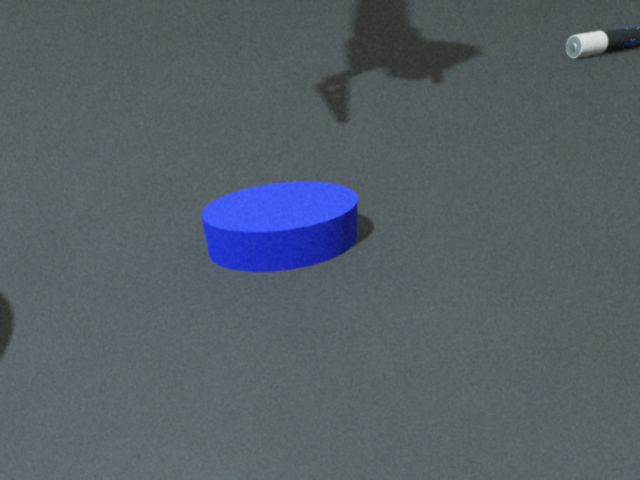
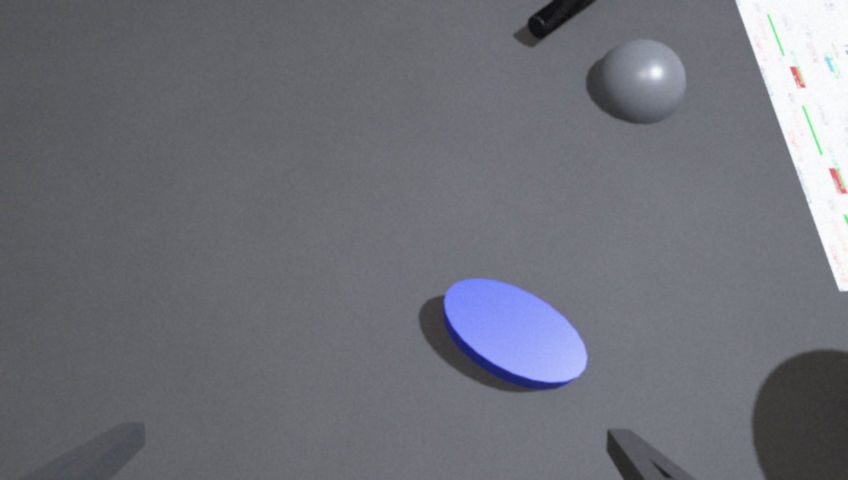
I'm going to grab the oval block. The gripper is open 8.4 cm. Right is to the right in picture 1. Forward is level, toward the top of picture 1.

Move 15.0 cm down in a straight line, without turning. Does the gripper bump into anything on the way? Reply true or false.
false
